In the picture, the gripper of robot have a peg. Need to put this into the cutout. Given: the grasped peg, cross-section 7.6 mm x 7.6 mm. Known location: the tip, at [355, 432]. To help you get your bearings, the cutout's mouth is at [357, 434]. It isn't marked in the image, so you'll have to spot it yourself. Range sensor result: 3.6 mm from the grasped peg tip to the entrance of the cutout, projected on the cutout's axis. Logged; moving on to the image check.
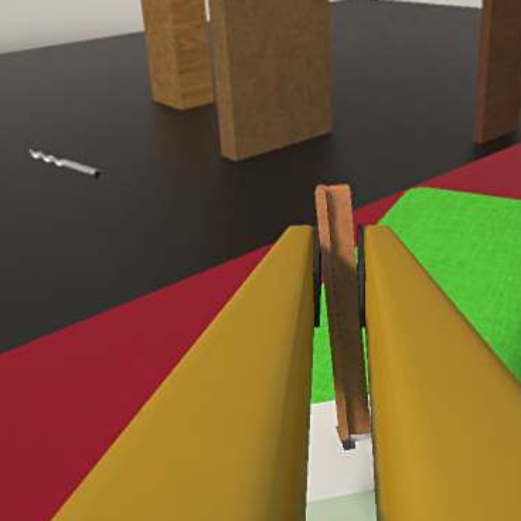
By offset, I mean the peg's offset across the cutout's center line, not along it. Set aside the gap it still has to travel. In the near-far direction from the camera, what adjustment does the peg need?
Move it farther from the camera.

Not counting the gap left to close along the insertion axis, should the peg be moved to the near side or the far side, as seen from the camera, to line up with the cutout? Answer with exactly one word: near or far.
far

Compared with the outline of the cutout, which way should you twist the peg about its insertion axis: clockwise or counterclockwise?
Twist it counterclockwise.

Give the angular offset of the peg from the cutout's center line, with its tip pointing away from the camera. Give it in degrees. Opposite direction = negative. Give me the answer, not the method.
-12

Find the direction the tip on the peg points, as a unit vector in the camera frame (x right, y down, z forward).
[0.10, 0.98, 0.20]

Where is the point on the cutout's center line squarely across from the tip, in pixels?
[357, 423]

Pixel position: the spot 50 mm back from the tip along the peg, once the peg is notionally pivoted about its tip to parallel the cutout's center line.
[353, 246]

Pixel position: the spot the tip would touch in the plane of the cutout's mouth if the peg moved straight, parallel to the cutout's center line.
[355, 444]

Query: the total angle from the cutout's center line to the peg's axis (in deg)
13°
